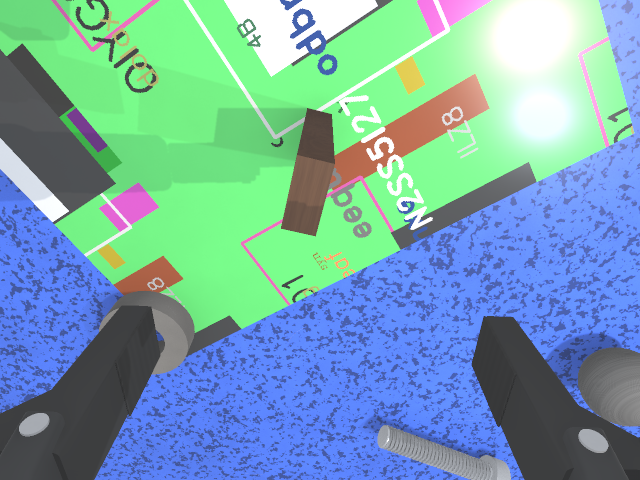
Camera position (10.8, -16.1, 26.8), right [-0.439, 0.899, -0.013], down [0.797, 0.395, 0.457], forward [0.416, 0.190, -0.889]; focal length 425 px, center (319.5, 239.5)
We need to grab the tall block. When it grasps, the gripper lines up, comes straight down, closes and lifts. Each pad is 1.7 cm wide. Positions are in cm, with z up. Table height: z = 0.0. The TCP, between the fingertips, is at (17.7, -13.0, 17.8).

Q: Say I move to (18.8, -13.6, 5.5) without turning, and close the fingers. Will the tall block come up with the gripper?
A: Yes

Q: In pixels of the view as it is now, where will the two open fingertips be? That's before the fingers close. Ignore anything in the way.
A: (221, 193) and (384, 198)

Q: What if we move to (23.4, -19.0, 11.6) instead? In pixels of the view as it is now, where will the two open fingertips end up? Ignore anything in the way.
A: (34, 281) and (237, 287)

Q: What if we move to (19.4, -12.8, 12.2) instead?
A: (198, 274) and (413, 280)

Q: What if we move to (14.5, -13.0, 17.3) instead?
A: (199, 228) and (546, 238)

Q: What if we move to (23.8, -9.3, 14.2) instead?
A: (230, 409) and (436, 415)

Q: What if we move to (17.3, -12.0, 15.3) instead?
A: (215, 281) and (484, 289)

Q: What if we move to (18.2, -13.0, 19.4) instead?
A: (126, 390) and (485, 401)

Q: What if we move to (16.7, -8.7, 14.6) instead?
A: (317, 296) and (568, 303)
